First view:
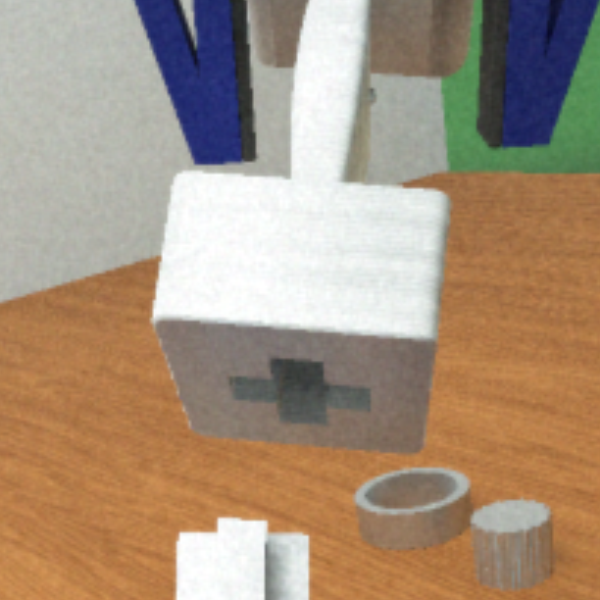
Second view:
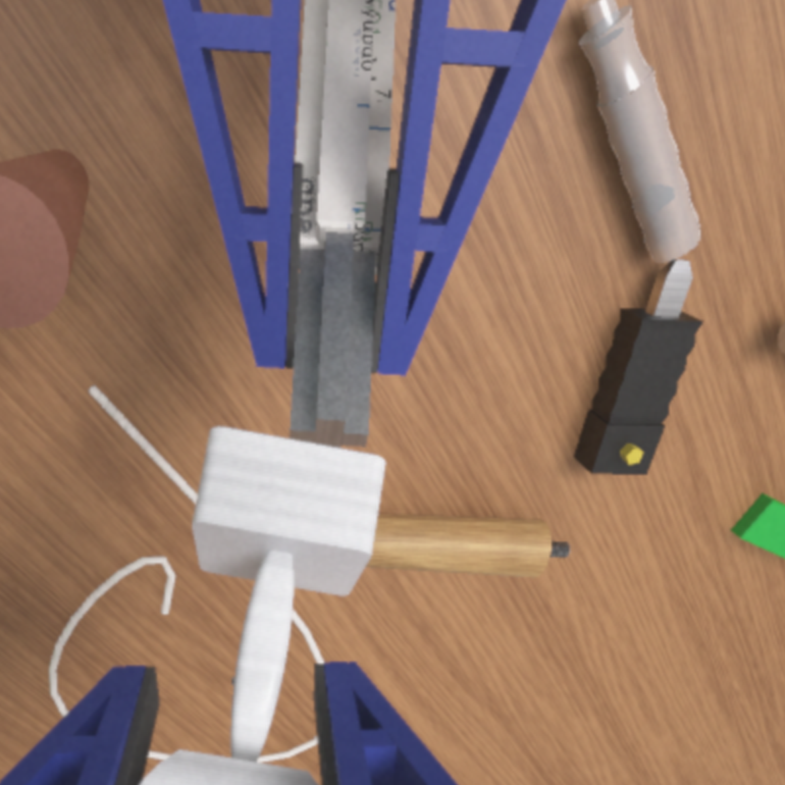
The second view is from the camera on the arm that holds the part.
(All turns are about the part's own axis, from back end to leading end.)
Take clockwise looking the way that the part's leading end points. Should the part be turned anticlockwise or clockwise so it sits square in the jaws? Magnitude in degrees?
Anticlockwise, 3°
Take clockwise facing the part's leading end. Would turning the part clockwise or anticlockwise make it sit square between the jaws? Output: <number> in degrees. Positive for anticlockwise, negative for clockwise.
-3
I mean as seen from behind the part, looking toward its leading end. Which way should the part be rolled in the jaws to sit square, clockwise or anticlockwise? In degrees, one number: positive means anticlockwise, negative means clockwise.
3
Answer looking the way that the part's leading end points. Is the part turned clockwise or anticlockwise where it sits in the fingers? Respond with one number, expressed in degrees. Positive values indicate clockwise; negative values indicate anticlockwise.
3
